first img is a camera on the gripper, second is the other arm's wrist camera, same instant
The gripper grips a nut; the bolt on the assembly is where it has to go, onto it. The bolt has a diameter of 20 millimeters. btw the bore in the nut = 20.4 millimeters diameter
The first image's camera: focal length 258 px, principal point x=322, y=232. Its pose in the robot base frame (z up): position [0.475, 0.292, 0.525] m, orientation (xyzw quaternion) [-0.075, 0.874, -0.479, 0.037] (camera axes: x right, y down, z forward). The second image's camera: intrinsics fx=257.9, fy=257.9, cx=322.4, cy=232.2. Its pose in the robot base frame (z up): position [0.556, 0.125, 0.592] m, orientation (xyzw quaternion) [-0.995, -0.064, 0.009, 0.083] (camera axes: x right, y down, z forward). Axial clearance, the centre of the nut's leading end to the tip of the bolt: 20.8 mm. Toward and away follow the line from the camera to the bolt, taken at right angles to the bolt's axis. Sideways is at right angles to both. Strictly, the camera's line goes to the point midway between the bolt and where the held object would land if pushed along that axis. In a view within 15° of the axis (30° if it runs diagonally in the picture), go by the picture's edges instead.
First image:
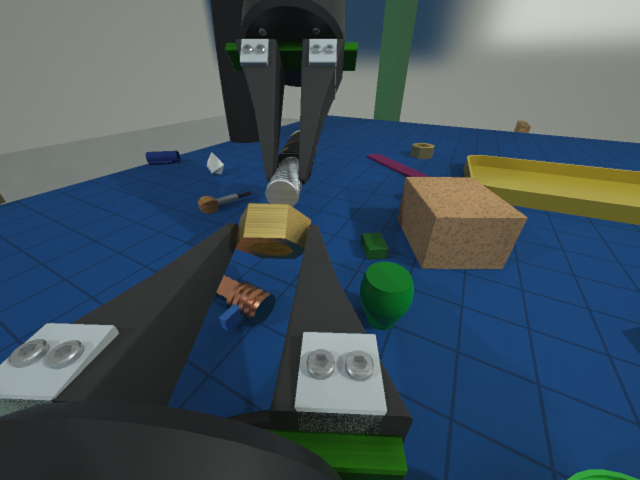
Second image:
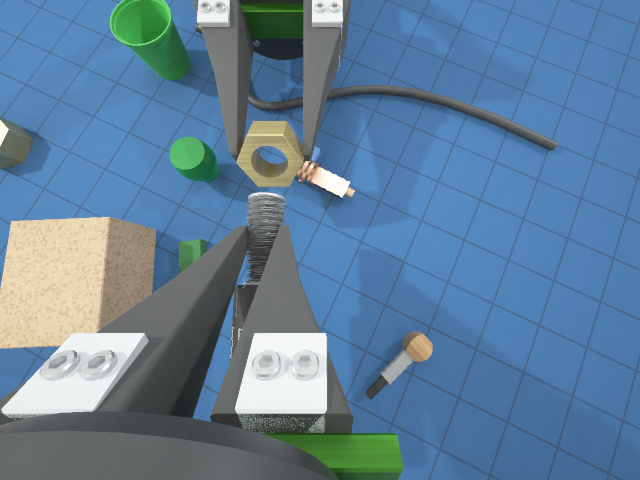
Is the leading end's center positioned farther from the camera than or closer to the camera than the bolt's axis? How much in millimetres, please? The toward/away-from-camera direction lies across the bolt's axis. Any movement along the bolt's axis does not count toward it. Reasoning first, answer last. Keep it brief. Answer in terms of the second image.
The second image: leading end at x=269, y=163, bolt at x=267, y=197
The first image: leading end at x=275, y=218, bolt at x=281, y=195
Let g be the gap along the axis, d the offset away from the second image's camera, and s the offset to the right in the second image
s ≈ 0.7 mm
In the second image it looks 19.0 mm out along the axis: 0.96 g - 0.29 d = 19.0
In the first image it looks 12.1 mm out along the axis: 0.45 g + 0.71 d + 0.54 s = 12.1
Solving: g = 20.8 mm, d = 3.3 mm
Final answer: 3.3 mm farther

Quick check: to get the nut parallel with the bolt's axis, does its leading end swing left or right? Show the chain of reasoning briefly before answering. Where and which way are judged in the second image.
Leading end at x=269, y=163
10 mm back along its center line: x=272, y=154
If it were straight, that would be at x=270, y=146
The difference has a component of 2.3 px right
At about 1.81 px/mm, that's 2.3 / 1.81 = 1.3 mm
Its tail end leans asin(1.3 / 10) = 7° that way, so its leading end points left
Final answer: Right

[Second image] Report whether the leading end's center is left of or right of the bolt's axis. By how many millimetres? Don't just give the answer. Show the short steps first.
Leading end at x=269, y=163, bolt at x=267, y=197
Gap along the axis ≈ 20.8 mm
Pushed straight on, it lands at x=268, y=199
Its miss has a component of 1.4 px right
Scale that way ≈ 1.94 px/mm
Offset = 1.4 / 1.94 = 0.7 mm
Final answer: 0.7 mm right

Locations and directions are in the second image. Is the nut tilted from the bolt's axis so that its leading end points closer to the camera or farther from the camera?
Closer
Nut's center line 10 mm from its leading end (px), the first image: x=273, y=236
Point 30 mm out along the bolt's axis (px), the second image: x=269, y=144
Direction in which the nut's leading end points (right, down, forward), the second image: [0.00, 0.71, -0.70]
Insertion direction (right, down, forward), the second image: [0.00, 0.99, -0.17]
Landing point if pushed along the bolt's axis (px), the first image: x=282, y=200

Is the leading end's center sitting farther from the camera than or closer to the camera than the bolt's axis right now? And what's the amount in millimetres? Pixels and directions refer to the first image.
3.0 mm farther
